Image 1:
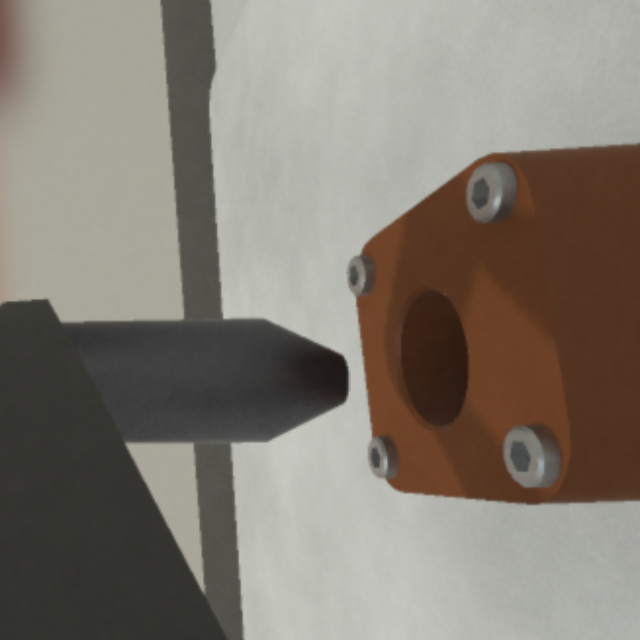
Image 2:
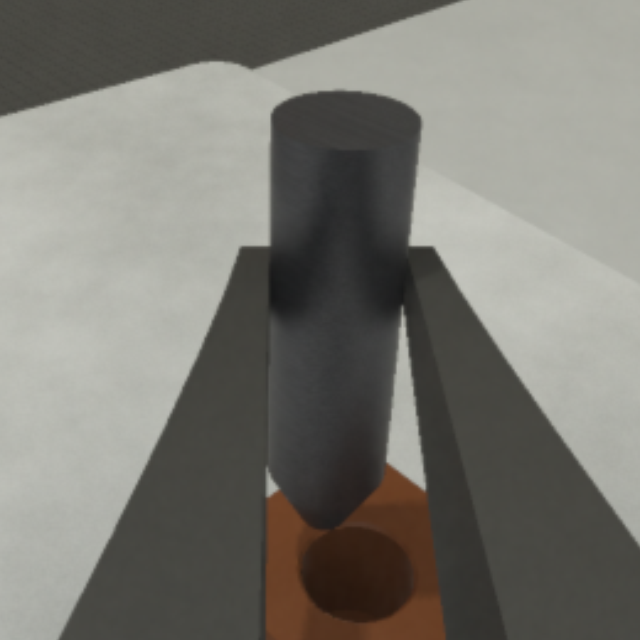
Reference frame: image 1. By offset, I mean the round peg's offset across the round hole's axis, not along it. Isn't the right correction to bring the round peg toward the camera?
Yes
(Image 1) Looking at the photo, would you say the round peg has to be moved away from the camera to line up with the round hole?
No
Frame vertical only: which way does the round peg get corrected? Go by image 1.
Toward the top
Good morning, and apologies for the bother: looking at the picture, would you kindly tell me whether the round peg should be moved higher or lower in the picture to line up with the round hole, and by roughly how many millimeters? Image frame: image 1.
Higher, by 2.4 mm
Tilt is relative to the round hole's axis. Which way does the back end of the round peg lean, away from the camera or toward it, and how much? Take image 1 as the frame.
Away from the camera, 2 degrees.
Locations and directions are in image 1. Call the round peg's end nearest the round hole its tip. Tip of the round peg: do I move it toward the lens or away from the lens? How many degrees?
Away from the lens, 2°
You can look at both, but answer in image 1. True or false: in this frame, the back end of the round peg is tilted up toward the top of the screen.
True
